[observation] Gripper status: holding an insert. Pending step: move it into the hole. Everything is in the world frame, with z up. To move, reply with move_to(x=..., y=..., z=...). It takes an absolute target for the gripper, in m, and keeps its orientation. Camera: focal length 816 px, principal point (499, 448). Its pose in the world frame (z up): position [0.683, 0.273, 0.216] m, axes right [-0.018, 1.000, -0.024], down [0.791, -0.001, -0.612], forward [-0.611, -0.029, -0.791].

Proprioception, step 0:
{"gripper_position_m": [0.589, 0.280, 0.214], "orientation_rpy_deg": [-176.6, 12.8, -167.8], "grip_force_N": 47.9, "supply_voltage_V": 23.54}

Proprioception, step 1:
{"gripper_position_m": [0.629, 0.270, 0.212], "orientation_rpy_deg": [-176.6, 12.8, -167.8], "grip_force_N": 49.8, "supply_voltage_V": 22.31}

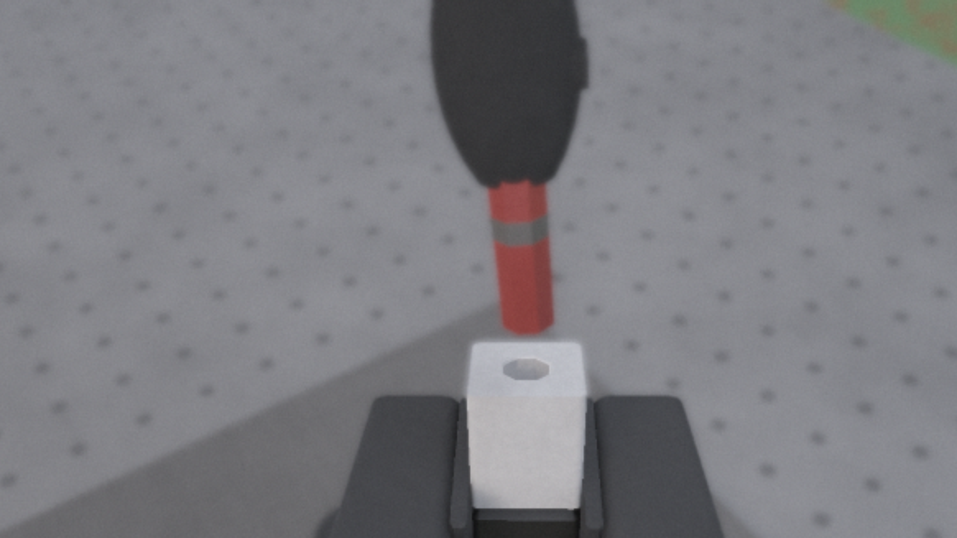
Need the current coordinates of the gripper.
[0.629, 0.270, 0.212]
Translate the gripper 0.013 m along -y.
move_to(x=0.629, y=0.257, z=0.212)
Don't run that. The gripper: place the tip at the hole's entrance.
move_to(x=0.623, y=0.270, z=0.200)
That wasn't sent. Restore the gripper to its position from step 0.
move_to(x=0.589, y=0.280, z=0.214)
